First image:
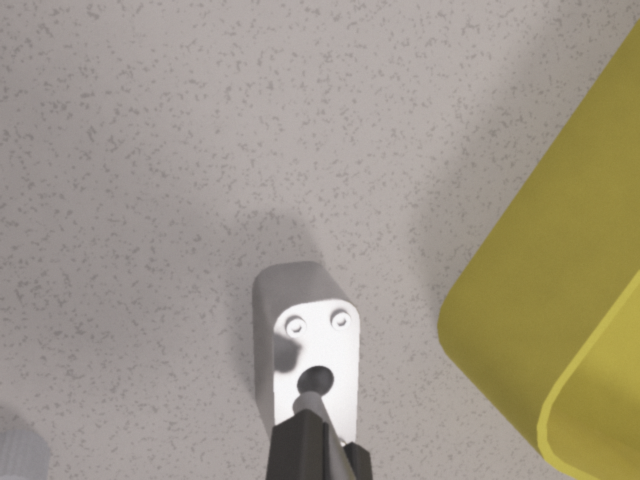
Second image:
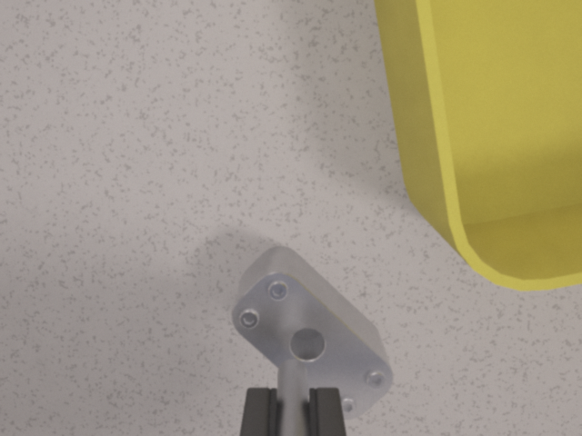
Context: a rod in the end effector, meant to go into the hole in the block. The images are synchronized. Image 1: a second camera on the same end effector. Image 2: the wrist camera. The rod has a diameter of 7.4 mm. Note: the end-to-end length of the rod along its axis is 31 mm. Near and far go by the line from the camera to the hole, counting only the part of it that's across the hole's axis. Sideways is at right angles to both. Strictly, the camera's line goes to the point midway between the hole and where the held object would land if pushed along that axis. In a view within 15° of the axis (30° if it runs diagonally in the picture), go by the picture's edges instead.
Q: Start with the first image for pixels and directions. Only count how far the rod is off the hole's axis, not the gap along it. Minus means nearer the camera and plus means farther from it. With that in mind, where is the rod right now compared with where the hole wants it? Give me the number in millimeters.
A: -2.7 mm

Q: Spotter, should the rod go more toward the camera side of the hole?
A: No

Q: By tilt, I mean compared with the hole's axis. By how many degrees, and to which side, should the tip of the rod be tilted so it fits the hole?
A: 3° to the left

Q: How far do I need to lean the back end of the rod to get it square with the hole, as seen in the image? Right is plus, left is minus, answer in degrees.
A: 3°

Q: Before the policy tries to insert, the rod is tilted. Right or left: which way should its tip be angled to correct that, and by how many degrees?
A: Left, 3 degrees

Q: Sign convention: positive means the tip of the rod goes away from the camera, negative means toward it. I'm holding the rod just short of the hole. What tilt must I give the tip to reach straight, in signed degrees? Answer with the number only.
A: 2

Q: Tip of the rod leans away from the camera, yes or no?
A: No

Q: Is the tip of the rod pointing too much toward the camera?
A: Yes

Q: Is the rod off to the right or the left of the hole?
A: It's off to the left.

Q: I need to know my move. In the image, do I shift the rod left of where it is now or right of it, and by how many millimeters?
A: Right of it, 4.1 mm
